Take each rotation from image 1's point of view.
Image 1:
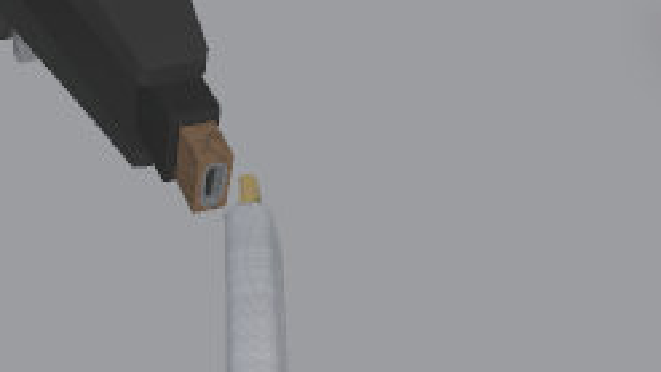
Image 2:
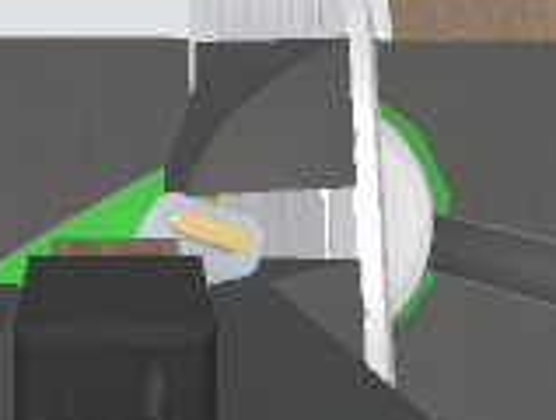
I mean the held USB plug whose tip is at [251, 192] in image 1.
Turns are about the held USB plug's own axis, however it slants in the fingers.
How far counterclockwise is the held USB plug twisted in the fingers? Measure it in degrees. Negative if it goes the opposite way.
17.7
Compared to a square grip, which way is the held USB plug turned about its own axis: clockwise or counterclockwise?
Counterclockwise
